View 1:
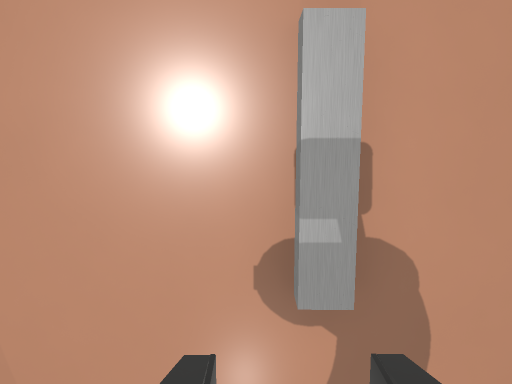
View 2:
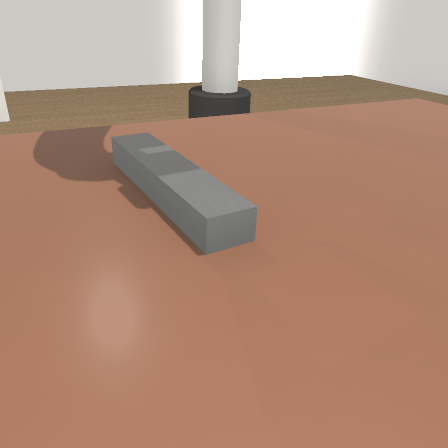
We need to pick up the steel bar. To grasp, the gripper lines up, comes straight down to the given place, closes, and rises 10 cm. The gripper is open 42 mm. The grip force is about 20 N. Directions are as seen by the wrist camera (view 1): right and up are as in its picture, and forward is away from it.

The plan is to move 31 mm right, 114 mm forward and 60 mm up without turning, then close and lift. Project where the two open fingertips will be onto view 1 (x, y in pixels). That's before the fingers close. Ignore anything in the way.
(290, 176) and (362, 175)

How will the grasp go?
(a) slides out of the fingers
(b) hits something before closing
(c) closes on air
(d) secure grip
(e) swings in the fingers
d

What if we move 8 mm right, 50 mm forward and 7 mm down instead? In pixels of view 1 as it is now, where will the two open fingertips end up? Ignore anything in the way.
(248, 332) and (350, 331)

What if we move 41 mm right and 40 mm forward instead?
(335, 323) and (445, 323)

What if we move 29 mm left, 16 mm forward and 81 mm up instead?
(130, 95) and (262, 94)

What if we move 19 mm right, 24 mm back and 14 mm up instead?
(292, 366) and (492, 365)

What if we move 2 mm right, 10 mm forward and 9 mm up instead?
(226, 330) and (365, 329)
